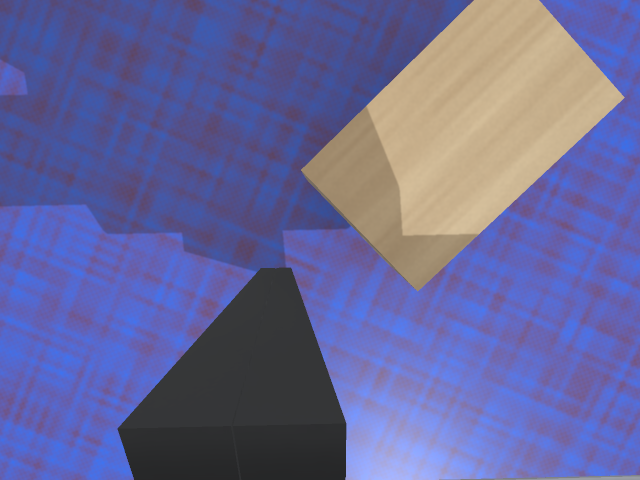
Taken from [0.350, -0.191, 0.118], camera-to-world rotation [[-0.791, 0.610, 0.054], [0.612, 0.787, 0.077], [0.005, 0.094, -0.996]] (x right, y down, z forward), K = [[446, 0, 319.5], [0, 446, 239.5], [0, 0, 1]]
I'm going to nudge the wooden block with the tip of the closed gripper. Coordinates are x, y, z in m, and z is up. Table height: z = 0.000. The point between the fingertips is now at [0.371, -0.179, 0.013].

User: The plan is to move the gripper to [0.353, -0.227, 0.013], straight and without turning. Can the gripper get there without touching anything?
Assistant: Yes

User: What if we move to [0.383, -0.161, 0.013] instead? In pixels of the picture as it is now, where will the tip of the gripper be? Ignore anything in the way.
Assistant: [287, 378]
